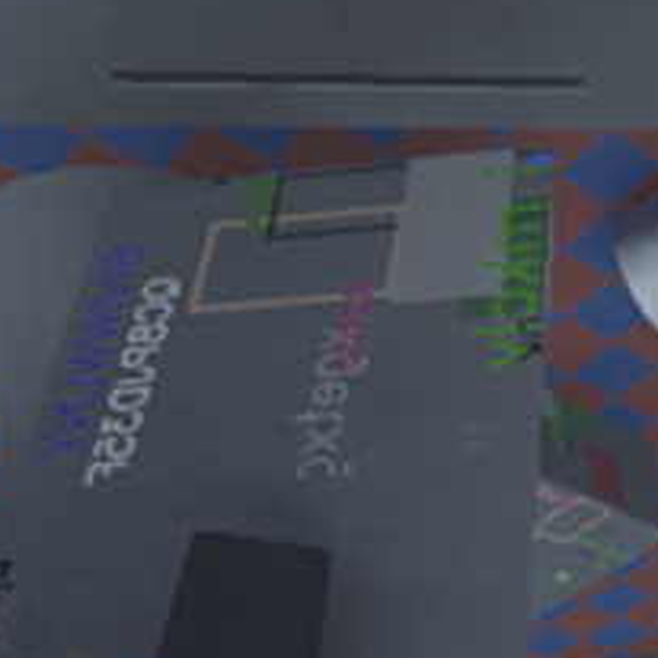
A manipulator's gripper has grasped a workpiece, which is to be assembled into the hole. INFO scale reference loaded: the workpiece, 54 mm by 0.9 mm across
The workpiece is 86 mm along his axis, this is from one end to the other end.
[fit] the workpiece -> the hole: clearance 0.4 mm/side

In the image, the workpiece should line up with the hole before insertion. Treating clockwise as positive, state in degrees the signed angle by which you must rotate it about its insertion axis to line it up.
+14°
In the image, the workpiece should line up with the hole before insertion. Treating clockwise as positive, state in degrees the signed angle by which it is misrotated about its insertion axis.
-14°
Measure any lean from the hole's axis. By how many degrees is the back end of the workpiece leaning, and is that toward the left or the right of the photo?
8°, toward the left.
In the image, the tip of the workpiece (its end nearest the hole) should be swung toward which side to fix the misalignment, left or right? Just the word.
left
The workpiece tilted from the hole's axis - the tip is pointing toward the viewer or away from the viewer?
Away
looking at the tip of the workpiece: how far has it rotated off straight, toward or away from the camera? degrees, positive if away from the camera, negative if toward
+6°
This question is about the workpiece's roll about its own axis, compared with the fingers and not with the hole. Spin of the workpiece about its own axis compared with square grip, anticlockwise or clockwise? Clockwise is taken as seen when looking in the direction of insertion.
Anticlockwise
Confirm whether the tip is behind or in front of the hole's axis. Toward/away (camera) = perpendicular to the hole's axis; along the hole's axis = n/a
Behind
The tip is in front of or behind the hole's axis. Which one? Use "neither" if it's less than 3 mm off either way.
Behind
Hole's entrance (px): (353, 81)
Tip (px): (331, 169)
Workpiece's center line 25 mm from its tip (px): (301, 314)
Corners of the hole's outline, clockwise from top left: (119, 73), (577, 79), (575, 90), (121, 84)
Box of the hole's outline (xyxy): [119, 73, 577, 90]
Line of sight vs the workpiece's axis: 39°
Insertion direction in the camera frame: [-0.11, -0.83, 0.54]
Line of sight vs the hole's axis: 41°
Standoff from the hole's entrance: 7.2 mm
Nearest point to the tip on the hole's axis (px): (355, 124)
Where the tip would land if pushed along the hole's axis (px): (329, 126)
